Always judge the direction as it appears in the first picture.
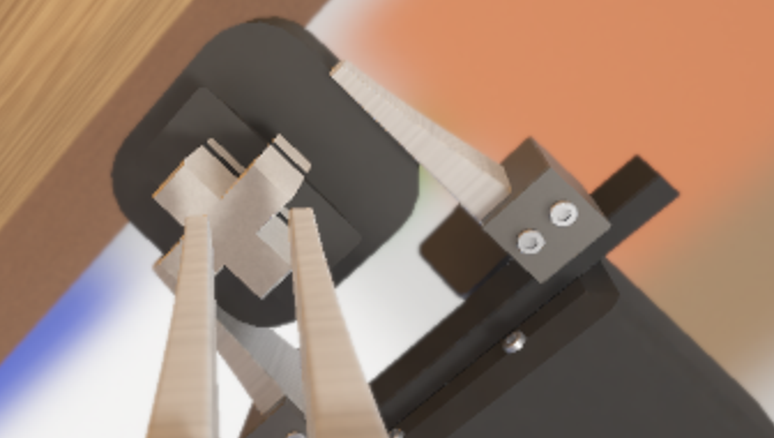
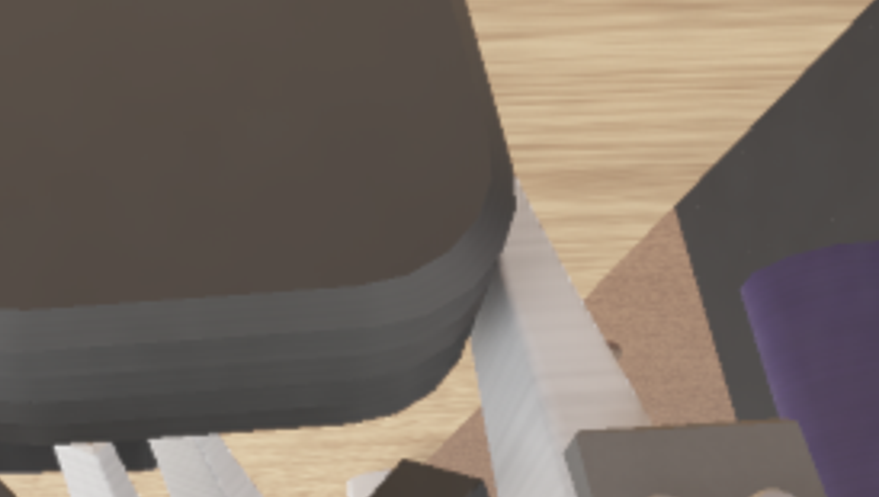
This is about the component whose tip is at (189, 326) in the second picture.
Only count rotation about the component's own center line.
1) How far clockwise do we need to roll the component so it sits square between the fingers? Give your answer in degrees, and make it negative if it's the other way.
-1
